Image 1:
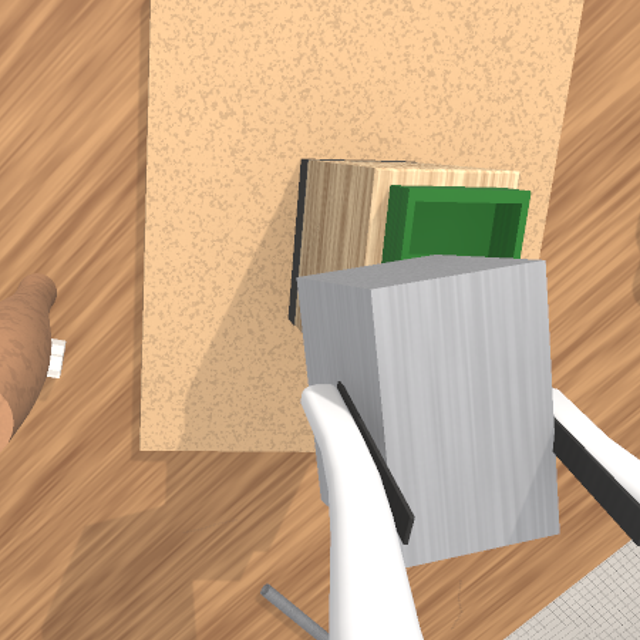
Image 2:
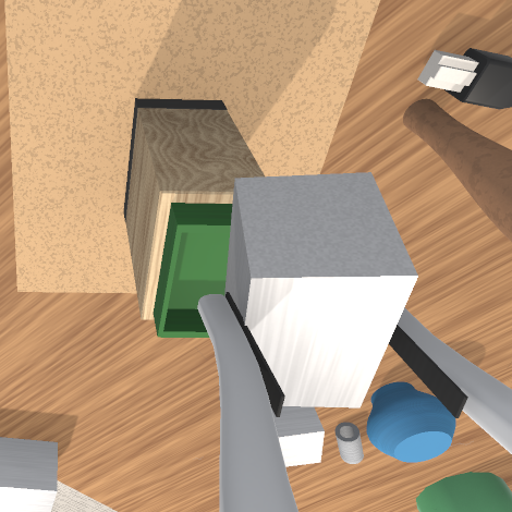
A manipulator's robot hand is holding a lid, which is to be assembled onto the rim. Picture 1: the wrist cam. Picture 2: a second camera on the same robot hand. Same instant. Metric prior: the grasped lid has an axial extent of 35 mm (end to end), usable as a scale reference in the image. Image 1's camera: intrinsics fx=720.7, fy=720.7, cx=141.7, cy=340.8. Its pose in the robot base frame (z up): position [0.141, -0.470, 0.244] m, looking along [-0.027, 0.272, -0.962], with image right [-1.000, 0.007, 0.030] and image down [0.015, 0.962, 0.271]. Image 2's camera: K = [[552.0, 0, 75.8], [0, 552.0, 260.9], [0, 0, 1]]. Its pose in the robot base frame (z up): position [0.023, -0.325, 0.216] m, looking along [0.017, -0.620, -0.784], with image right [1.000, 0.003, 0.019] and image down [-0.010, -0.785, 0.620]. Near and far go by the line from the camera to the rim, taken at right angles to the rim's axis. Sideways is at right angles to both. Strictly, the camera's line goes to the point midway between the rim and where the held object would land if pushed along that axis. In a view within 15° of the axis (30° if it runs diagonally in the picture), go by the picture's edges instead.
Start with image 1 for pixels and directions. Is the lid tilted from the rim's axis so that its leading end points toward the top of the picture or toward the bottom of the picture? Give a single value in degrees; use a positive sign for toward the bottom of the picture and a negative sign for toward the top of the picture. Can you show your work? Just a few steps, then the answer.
Leading end at (376, 378)
30 mm back along its center line: (453, 410)
If it were straight, that would be at (433, 431)
The difference has a component of 19.4 px toward the top of the picture
At about 5.13 px/mm, that's 19.4 / 5.13 = 3.8 mm
Its back end leans asin(3.8 / 30) = 7° that way, so its leading end points toward the bottom of the picture
Final answer: 7
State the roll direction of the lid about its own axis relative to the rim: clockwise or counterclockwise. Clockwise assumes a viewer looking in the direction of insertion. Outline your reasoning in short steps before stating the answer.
Across its leading end, its midline runs from (366, 265) to (387, 485)
Matched to the rim, that would run from (383, 264) to (370, 488)
So it's rolled about 9° counterclockwise
Final answer: counterclockwise
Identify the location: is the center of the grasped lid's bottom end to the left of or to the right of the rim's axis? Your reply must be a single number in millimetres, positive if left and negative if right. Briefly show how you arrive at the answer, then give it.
Leading end at (376, 378), rim at (455, 293)
Gap along the axis ≈ 5.0 mm
Pushed straight on, it lands at (369, 371)
Its miss has a component of 78.2 px left
Scale that way ≈ 4.36 px/mm
Offset = 78.2 / 4.36 = 17.9 mm
Final answer: 17.9
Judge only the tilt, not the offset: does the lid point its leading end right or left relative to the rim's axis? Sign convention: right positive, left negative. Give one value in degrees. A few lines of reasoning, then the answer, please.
Leading end at (376, 378)
30 mm back along its center line: (453, 410)
If it were straight, that would be at (433, 431)
The difference has a component of 19.4 px right
At about 5.4 px/mm, that's 19.4 / 5.4 = 3.6 mm
Its back end leans asin(3.6 / 30) = 7° that way, so its leading end points left
Final answer: -7
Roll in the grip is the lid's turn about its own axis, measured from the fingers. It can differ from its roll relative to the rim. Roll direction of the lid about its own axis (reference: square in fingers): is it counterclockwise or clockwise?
counterclockwise
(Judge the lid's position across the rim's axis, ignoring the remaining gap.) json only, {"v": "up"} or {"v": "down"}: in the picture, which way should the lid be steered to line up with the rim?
{"v": "up"}
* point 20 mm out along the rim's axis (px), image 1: (501, 314)
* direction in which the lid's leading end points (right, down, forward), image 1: [-0.15, -0.15, 0.98]
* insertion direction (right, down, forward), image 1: [-0.03, -0.27, 0.96]
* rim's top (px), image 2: (209, 286)
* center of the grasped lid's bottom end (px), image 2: (287, 248)
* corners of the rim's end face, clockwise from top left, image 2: (177, 224), (271, 226), (236, 338), (157, 337)
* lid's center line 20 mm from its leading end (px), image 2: (300, 302)
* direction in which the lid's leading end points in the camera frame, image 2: [0.10, -0.71, 0.70]
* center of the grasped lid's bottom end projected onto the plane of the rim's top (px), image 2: (281, 237)
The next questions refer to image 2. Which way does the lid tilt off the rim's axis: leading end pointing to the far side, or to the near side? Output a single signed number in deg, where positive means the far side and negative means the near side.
-3
